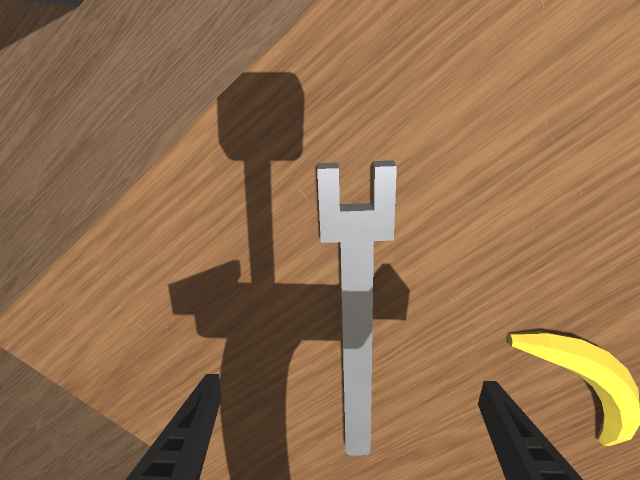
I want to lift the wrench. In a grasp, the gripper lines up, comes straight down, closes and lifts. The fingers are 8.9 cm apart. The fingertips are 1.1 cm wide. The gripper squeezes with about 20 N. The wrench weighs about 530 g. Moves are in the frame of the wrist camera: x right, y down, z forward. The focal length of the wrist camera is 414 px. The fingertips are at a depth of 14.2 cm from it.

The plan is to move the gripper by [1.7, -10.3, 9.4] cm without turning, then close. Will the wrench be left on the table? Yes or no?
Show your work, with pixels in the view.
Open fingertips: [290, 146] and [446, 149]
Their height above the table: 0.6 cm
Way in: clear.
Between the pads: nothing. They close 0.3 cm to the side of it.
Answer: Yes

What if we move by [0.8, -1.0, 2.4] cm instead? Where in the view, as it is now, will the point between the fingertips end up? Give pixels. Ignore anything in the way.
[364, 343]

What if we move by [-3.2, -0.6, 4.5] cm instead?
[271, 339]
